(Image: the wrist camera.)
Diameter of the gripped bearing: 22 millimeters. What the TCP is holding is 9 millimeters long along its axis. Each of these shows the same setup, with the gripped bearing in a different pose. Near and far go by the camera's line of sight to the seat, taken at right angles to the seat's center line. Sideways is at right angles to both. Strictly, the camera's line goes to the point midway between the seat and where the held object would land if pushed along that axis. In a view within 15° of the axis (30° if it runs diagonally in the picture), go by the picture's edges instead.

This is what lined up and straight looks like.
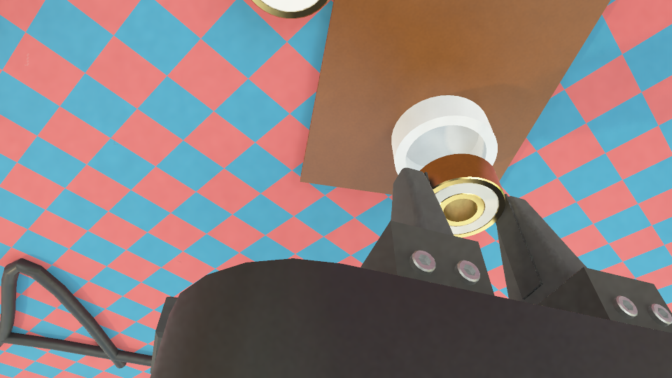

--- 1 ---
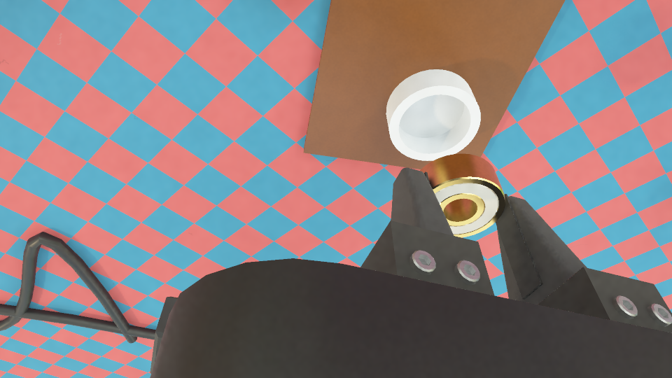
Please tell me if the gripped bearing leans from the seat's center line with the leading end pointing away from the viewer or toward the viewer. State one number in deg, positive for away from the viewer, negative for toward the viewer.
0
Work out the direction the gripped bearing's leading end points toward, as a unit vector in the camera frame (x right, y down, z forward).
[0.00, -0.69, 0.72]

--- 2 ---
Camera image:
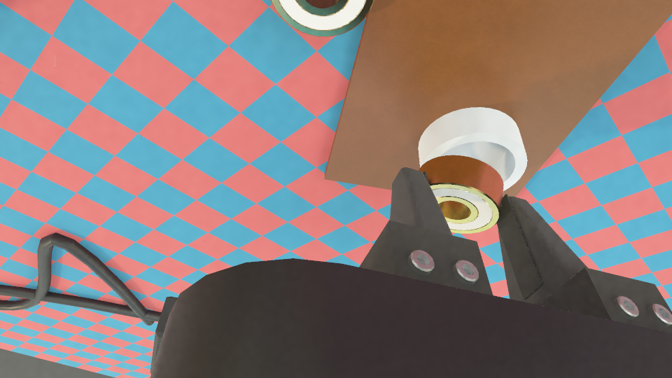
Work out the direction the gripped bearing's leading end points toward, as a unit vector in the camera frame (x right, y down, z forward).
[0.30, -0.79, 0.53]

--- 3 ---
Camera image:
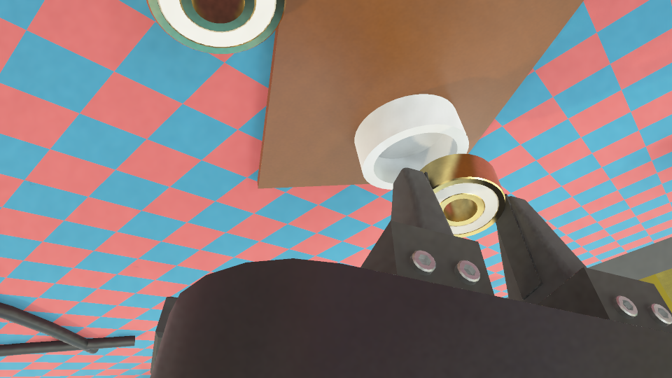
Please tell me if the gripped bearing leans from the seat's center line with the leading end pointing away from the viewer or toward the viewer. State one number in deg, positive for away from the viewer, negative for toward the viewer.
+18
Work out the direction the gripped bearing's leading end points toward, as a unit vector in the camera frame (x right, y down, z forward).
[0.00, -0.69, 0.72]

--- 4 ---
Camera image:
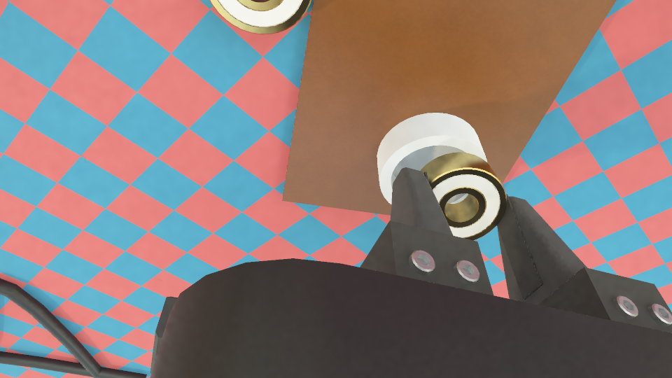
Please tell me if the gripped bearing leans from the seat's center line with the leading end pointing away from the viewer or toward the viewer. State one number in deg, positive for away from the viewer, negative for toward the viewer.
+14
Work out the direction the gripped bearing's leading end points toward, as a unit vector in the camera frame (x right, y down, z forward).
[0.01, -0.49, 0.87]

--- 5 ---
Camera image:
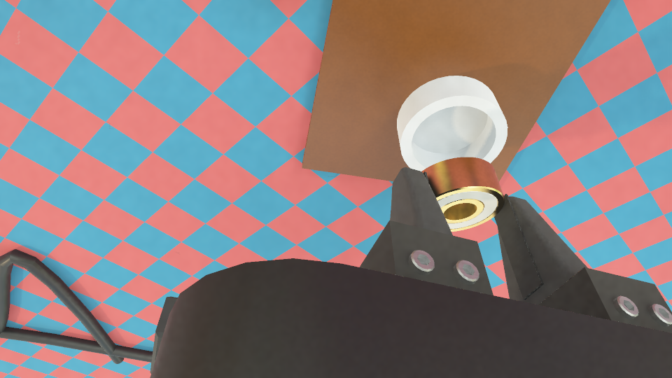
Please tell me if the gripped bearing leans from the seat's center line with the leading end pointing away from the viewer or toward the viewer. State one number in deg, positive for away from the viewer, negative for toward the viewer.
-14
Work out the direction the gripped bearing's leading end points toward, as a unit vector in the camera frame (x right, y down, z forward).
[-0.09, -0.83, 0.55]

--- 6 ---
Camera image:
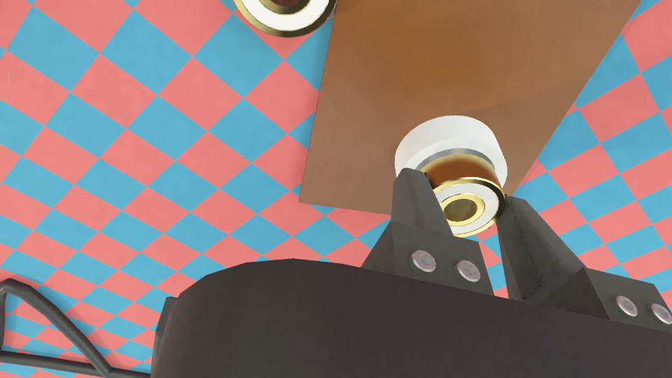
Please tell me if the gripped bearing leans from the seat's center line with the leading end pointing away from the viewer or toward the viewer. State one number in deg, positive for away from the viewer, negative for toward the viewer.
0
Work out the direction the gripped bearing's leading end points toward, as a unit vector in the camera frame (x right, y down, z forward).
[-0.01, -0.69, 0.72]

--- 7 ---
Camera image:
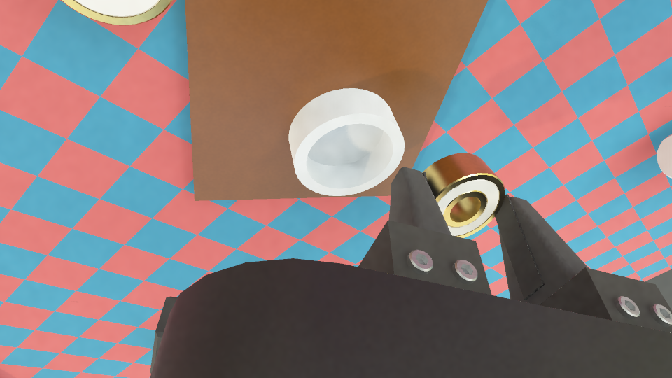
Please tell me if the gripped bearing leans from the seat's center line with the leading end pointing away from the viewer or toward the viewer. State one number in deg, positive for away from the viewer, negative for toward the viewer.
+6
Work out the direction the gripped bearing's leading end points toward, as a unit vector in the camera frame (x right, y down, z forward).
[-0.28, -0.62, 0.74]
